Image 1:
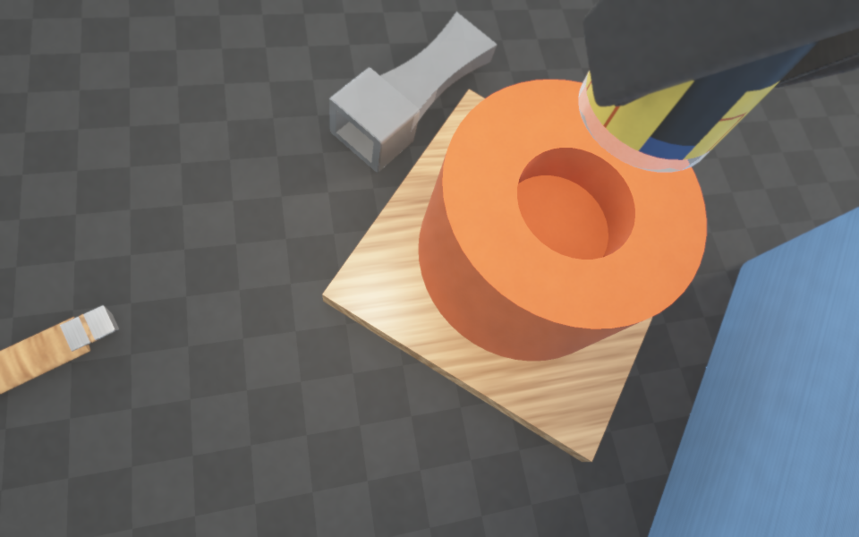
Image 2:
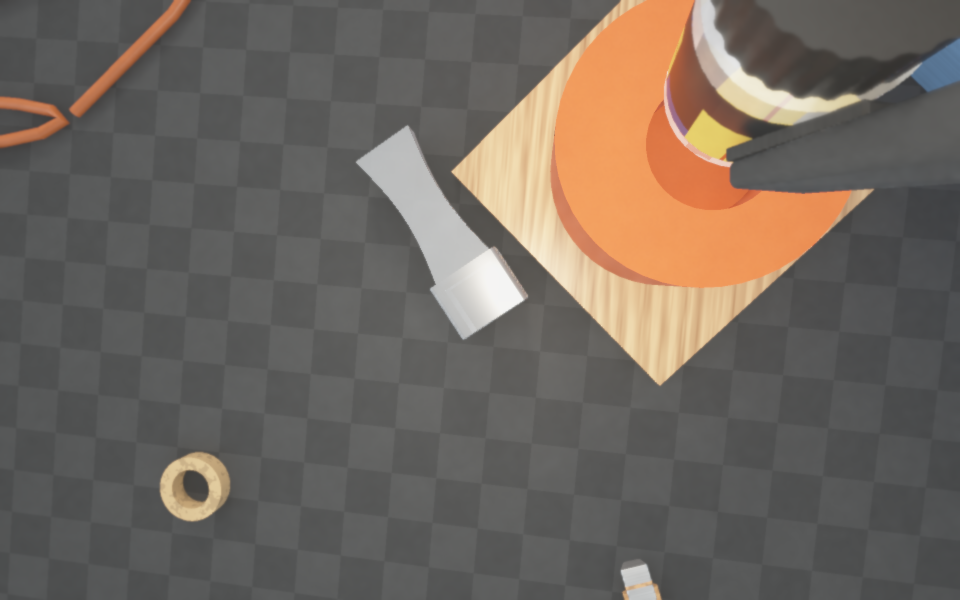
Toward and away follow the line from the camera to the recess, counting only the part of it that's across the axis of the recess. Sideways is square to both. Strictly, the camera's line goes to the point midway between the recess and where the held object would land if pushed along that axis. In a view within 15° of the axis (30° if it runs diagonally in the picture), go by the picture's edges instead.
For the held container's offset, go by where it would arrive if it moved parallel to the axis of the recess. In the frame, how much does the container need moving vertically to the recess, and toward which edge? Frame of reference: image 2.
2.5 mm, toward the bottom edge

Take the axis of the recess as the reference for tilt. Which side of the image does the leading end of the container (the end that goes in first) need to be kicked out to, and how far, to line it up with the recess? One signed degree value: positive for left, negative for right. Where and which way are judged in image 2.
5°

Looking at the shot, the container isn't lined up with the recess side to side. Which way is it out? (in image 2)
Left

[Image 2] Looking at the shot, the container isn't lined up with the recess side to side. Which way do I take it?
Right

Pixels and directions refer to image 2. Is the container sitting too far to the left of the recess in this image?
Yes
